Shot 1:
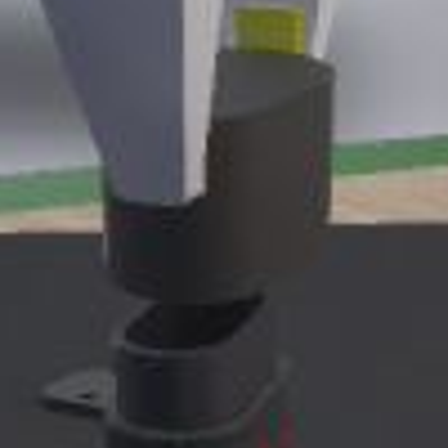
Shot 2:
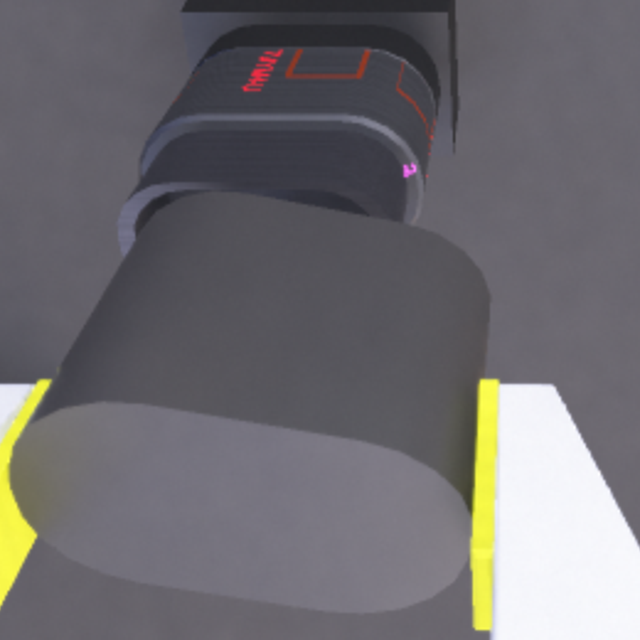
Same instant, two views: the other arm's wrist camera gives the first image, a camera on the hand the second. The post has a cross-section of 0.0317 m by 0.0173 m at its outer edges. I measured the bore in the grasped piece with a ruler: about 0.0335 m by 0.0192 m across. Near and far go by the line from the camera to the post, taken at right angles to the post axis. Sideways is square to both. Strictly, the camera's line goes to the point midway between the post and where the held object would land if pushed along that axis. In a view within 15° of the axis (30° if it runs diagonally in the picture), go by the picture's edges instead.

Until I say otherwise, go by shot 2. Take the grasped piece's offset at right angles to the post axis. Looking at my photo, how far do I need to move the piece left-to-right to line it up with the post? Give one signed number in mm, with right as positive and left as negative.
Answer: -7.5 mm
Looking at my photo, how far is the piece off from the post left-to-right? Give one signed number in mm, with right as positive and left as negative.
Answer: +7.5 mm
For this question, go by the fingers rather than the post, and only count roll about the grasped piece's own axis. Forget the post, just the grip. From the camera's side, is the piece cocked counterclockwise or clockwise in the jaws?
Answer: clockwise
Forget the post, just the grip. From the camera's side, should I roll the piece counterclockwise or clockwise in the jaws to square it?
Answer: counterclockwise
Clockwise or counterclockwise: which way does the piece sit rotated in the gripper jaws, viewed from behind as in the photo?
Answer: Clockwise
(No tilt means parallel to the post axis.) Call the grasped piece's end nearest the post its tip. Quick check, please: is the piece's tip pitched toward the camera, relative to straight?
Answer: Yes
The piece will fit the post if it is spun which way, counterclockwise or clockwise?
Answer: counterclockwise
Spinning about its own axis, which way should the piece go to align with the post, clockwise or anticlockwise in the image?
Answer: It should go anticlockwise.
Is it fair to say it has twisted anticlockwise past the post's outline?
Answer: No
